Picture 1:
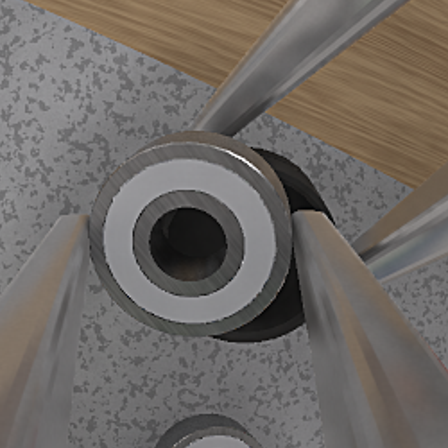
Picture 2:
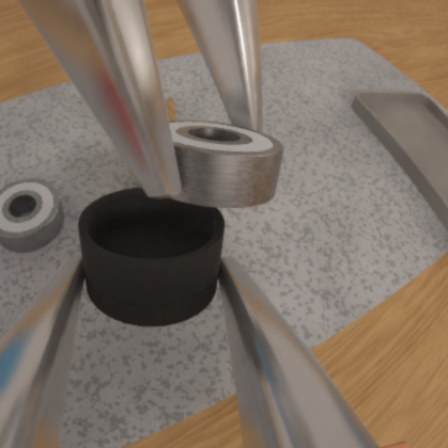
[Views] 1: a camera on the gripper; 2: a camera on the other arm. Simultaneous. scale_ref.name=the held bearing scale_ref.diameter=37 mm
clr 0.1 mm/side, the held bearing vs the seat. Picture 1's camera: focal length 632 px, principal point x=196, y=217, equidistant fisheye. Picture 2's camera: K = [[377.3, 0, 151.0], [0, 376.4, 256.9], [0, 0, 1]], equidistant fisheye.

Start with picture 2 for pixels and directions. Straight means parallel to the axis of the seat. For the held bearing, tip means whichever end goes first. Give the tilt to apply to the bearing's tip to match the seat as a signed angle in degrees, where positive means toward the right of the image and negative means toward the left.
+3°

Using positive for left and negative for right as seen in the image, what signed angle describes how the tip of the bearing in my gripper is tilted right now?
3°

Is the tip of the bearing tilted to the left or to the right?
The tip is tilted to the left.

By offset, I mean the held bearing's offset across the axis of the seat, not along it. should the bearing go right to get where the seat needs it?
no

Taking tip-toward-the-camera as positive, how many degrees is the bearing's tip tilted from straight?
4 degrees

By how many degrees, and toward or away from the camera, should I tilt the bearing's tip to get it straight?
4 degrees, away from the camera.

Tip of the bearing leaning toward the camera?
Yes

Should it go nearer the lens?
Yes

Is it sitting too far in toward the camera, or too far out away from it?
Too far out away from it
